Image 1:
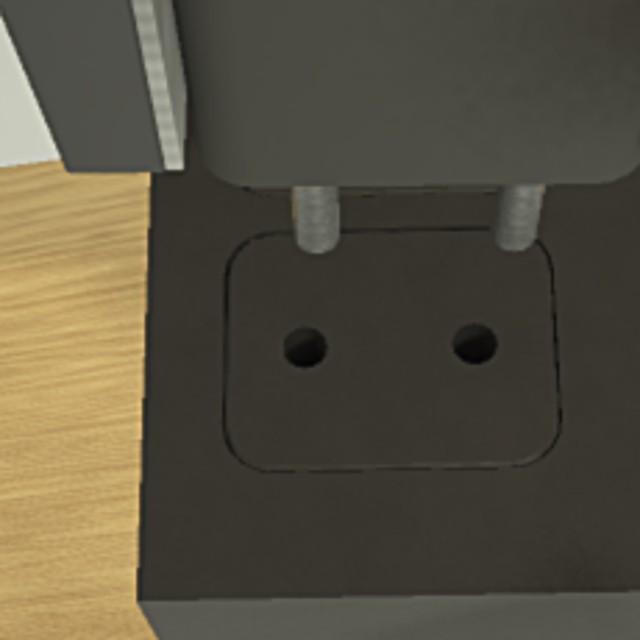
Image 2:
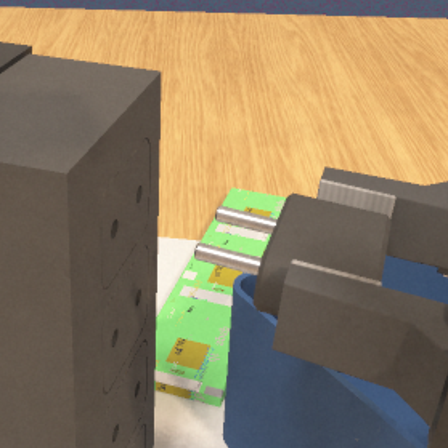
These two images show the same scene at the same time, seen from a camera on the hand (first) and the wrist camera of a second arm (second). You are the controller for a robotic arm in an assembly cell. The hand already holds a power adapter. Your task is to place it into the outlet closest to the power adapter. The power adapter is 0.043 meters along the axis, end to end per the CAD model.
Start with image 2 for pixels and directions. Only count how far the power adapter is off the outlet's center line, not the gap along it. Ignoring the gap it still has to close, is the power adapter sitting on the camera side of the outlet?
Yes
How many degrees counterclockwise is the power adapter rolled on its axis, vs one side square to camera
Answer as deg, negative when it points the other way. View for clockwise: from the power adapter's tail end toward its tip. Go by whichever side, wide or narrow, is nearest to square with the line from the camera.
33
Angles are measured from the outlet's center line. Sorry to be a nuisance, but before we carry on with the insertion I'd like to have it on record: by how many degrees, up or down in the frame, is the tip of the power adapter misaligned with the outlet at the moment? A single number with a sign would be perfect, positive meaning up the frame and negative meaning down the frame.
+4°
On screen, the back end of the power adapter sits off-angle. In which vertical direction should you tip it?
Up
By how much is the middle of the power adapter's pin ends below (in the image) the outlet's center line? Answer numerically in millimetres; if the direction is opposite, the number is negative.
1.4
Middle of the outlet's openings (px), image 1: (390, 345)
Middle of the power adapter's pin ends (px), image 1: (415, 236)
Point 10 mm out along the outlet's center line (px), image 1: (389, 300)
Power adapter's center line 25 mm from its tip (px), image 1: (425, 49)
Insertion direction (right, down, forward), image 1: [0.02, 0.28, 0.96]
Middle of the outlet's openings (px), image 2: (127, 211)
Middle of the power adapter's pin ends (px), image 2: (206, 230)
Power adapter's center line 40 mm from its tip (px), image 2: (366, 270)
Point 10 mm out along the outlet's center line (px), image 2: (163, 217)
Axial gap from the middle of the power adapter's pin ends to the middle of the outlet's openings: 22.2 mm
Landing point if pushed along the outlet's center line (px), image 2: (123, 215)
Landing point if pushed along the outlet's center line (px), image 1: (412, 345)
